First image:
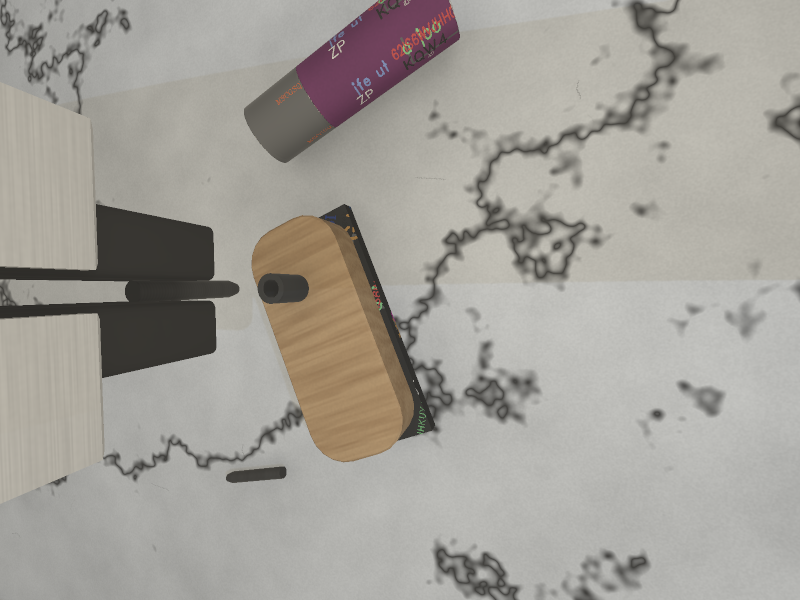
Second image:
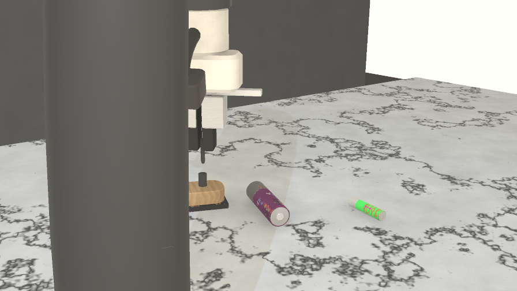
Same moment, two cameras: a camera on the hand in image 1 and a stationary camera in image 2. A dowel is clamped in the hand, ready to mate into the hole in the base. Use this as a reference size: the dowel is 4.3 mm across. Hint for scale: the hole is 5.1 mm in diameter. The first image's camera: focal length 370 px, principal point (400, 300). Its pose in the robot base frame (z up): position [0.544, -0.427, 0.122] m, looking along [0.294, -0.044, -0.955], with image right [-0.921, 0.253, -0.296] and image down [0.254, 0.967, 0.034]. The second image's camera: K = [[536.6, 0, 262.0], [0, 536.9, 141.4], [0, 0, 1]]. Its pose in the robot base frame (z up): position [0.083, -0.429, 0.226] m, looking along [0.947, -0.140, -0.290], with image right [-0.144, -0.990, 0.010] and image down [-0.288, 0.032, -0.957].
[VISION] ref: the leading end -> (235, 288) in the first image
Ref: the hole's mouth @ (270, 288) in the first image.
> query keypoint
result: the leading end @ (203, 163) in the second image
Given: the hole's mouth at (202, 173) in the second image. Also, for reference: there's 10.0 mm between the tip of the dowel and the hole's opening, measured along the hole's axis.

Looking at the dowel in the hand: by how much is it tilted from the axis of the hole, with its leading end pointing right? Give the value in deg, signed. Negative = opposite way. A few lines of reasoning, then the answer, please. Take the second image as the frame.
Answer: Leading end at (203, 163)
10 mm back along its center line: (202, 153)
If it were straight, that would be at (202, 154)
The difference has a component of 0.1 px left
At about 0.98 px/mm, that's 0.1 / 0.98 = 0.1 mm
Its rear end leans asin(0.1 / 10) = 1° that way, so its leading end points right
Answer: 1
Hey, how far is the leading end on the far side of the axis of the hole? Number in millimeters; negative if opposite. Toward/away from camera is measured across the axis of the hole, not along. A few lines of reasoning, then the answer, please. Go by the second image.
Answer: The second image: leading end at (203, 163), hole at (202, 173)
The first image: leading end at (235, 288), hole at (270, 288)
Let g be the gap along the axis, d the offset away from the second image's camera, and s the offset to the right in the second image
s ≈ 0.8 mm
In the second image it looks 10.5 mm out along the axis: 0.94 g + 0.34 d = 10.5
In the first image it looks 8.7 mm out along the axis: 0.59 g + 0.78 d + 0.18 s = 8.7
Solving: g = 9.9 mm, d = 3.5 mm
Answer: 3.5
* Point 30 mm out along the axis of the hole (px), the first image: (178, 289)
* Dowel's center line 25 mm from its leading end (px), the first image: (139, 291)
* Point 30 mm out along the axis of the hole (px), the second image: (201, 145)
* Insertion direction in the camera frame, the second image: [-0.01, 0.96, 0.29]
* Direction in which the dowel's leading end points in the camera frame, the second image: [0.00, 0.97, 0.25]
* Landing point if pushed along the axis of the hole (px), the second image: (203, 172)
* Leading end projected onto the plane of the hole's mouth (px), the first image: (260, 288)
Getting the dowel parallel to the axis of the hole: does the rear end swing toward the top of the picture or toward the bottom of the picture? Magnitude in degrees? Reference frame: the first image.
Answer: Up, 1 degree
